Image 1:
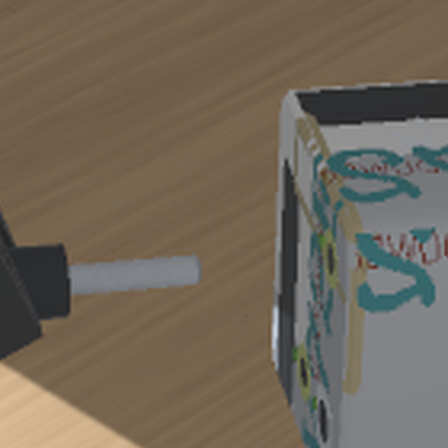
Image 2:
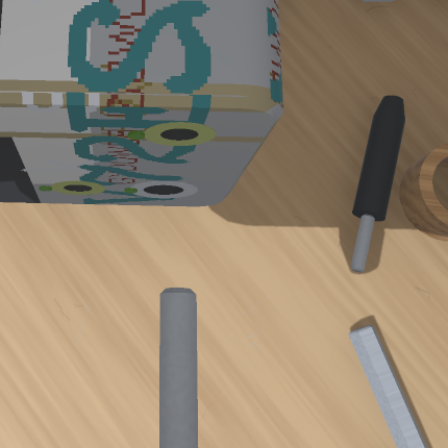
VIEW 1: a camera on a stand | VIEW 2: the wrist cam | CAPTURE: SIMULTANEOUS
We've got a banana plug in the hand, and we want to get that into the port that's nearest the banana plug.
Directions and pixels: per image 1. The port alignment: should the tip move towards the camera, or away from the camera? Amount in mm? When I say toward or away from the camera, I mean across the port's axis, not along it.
0.2 mm towards
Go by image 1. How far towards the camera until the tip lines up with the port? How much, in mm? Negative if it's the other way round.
+0.2
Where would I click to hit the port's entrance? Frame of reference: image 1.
(330,259)
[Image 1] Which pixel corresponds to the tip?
(199,269)
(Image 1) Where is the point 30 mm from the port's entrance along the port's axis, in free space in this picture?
(109,277)
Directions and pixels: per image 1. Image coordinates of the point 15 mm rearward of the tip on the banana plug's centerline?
(87,278)
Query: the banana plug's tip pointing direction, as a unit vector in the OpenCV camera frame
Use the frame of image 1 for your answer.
[0.94, -0.06, 0.35]
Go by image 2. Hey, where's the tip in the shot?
(178,288)
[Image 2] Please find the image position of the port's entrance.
(179,134)
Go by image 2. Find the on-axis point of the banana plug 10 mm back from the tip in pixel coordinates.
(178,384)
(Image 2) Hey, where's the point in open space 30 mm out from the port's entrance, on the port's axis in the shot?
(180,405)
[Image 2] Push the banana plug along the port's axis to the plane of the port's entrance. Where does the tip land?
(177,134)
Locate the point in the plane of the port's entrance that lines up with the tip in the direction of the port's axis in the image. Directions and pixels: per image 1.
(330,258)
